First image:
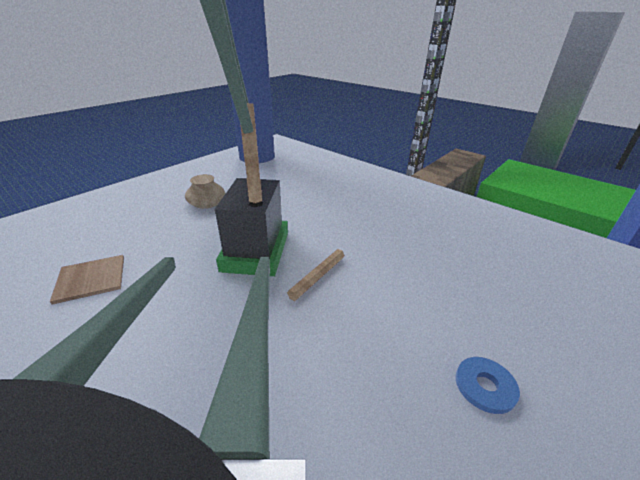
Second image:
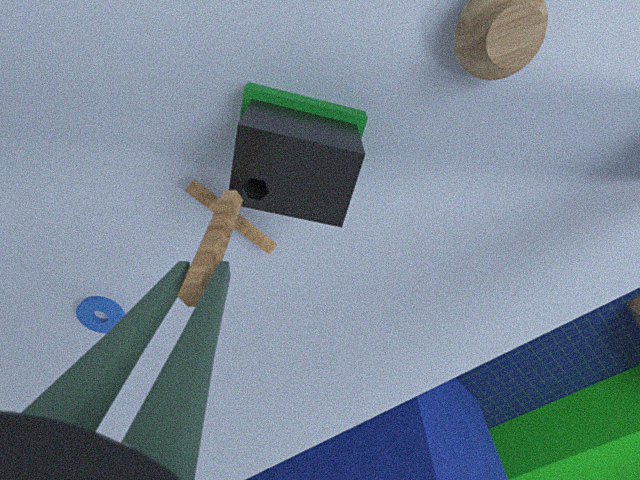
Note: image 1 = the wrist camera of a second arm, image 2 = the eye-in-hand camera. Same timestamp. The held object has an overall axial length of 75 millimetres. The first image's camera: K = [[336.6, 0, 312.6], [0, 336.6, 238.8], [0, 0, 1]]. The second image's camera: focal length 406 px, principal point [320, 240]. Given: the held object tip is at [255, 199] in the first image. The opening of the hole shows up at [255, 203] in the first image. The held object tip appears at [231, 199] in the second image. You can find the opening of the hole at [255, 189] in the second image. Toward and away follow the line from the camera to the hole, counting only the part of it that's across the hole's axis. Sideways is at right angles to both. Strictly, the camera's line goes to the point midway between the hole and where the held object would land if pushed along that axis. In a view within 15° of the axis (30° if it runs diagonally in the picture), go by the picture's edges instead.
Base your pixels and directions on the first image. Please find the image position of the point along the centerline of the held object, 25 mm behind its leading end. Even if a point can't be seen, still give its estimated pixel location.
[252, 171]
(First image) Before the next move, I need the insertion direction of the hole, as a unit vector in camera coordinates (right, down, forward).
[-0.01, 0.82, 0.57]
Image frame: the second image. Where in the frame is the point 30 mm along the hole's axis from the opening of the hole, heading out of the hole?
[247, 217]
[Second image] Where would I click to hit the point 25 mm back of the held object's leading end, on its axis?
[221, 224]
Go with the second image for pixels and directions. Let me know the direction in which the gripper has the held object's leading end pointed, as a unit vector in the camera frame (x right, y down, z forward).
[-0.01, -0.54, 0.84]
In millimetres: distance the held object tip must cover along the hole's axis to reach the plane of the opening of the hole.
10 mm
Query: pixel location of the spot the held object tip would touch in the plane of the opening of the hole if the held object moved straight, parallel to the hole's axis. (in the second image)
[234, 191]
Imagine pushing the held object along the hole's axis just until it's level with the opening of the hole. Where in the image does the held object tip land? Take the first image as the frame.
[256, 209]
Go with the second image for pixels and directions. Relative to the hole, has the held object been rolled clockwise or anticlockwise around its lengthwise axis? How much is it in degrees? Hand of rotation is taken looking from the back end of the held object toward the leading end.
14 degrees anticlockwise
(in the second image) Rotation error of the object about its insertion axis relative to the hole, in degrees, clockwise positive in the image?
-14
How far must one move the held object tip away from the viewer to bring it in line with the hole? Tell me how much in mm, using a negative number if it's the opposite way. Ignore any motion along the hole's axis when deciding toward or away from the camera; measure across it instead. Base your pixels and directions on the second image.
-5
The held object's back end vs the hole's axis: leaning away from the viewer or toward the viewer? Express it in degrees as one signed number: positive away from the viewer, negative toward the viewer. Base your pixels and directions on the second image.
0
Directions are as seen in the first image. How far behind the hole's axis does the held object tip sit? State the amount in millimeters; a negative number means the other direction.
-11
